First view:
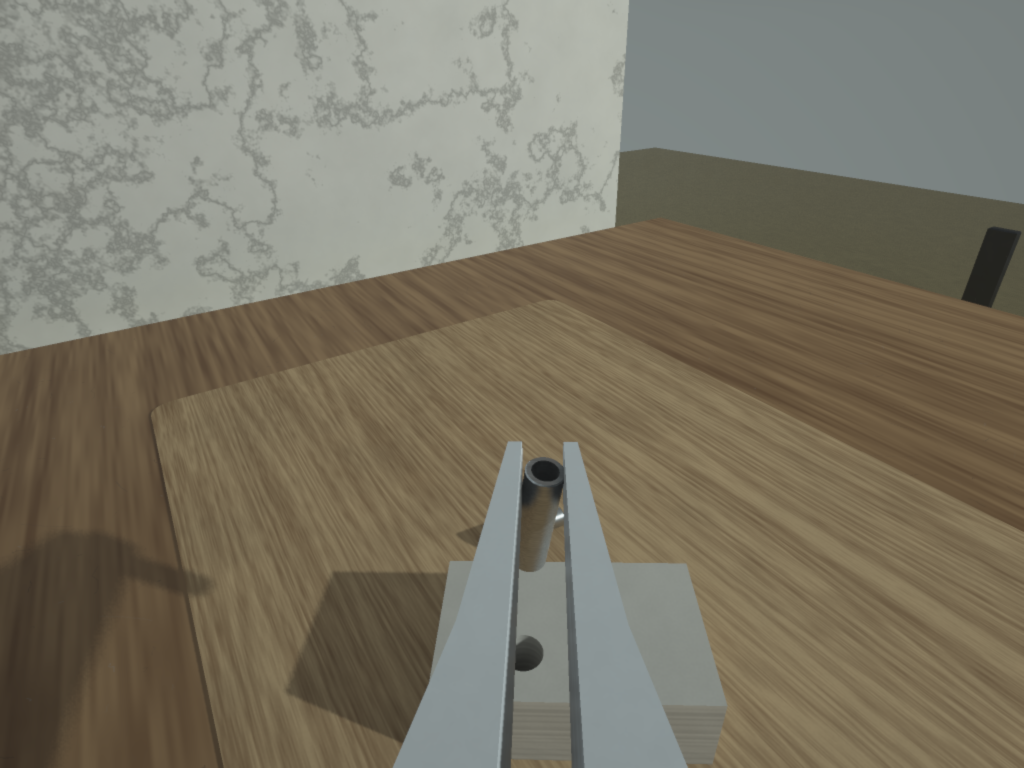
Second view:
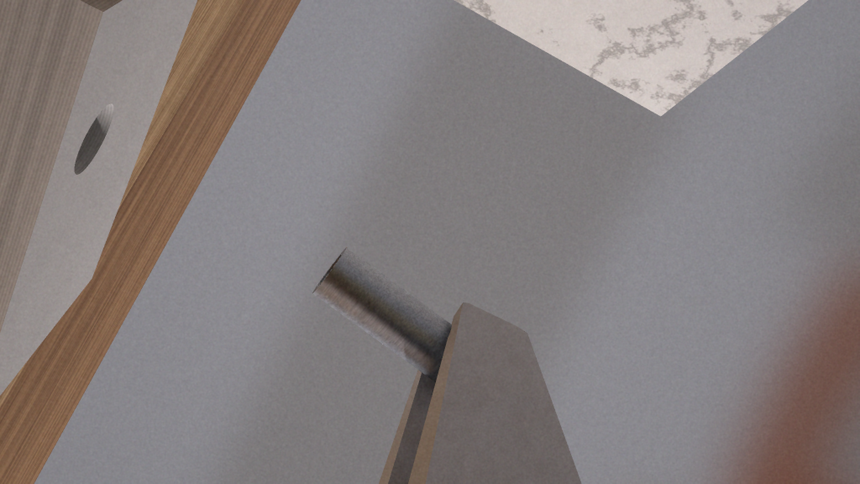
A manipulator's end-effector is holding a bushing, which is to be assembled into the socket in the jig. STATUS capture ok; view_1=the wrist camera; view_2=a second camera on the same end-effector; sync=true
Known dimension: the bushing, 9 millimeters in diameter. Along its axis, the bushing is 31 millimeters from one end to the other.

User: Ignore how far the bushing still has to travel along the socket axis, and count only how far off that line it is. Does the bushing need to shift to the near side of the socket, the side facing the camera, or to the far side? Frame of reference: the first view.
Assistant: far
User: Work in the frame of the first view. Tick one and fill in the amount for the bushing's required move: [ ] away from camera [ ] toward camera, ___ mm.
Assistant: Away from camera, 1.9 mm
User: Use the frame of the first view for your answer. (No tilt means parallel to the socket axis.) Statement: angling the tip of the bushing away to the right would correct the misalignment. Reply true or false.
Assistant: true
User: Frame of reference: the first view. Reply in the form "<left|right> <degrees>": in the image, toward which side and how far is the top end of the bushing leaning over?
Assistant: right 7.4
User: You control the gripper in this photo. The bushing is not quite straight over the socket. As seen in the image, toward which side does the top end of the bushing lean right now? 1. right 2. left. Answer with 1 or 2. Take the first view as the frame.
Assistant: 1
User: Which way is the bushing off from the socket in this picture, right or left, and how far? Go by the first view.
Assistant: Right, 1.9 mm
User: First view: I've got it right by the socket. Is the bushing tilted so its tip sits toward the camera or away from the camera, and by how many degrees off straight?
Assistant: Tip away from the camera, 8.3°
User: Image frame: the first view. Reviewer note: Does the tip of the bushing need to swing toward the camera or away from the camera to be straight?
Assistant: The tip needs to swing 8.3° toward the camera.
